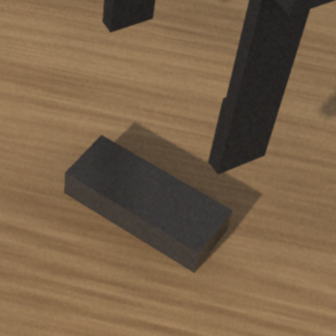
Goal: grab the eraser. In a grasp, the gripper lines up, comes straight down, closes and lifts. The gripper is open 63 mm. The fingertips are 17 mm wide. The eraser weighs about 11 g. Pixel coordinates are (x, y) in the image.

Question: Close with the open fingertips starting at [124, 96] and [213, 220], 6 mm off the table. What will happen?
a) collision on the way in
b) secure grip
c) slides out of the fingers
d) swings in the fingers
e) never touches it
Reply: a
